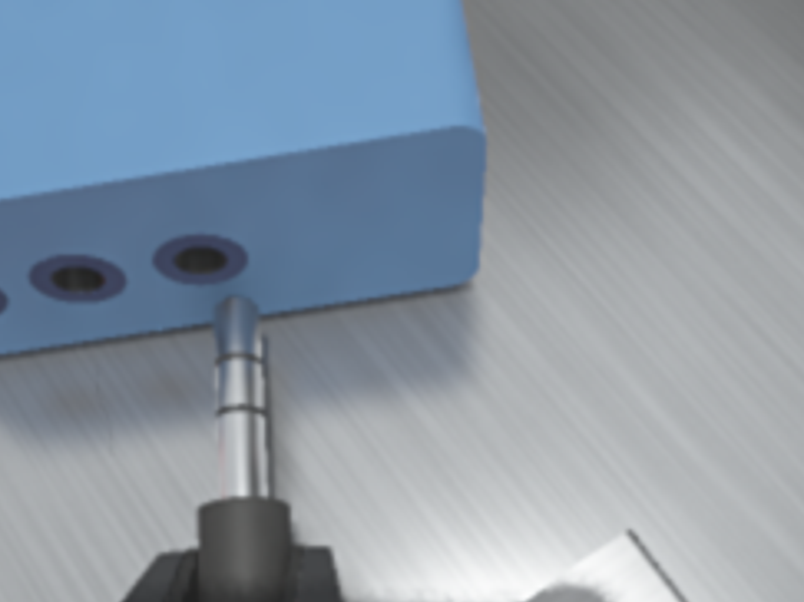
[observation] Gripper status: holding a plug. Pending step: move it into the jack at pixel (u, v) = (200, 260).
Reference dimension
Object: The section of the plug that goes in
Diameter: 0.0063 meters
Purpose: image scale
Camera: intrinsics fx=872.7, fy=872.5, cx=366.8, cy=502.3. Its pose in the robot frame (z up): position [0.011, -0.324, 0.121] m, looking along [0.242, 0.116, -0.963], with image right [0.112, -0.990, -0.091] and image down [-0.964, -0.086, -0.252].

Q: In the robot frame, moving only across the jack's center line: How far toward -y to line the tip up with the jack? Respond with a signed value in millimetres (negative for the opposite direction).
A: -2.5
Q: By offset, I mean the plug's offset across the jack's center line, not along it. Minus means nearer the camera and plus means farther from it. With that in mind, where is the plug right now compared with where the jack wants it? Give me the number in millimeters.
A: +7.4 mm
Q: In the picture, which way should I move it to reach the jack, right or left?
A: left
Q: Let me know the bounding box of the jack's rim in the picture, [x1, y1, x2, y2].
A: [173, 245, 227, 274]
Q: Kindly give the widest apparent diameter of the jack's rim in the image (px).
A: 54 px
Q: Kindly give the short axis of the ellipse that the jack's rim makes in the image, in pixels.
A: 29 px
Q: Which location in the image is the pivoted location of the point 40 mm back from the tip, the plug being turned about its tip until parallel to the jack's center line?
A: [259, 582]
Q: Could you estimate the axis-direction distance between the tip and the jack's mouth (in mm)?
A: 2.4 mm
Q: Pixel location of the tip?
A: [235, 303]
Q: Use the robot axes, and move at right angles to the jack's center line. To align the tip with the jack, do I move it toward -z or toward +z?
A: +z
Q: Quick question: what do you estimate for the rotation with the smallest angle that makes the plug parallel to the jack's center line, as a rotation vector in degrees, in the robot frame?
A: [0, 0, 2]
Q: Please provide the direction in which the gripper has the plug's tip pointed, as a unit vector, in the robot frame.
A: [0.98, 0.19, 0.00]
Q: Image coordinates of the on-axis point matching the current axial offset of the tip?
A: [202, 277]
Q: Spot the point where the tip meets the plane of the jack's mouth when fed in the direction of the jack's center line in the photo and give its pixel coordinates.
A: [234, 287]
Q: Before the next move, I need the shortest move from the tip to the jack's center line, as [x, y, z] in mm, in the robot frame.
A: [-0.6, 2.5, 8.1]
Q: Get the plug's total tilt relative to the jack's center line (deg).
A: 2°
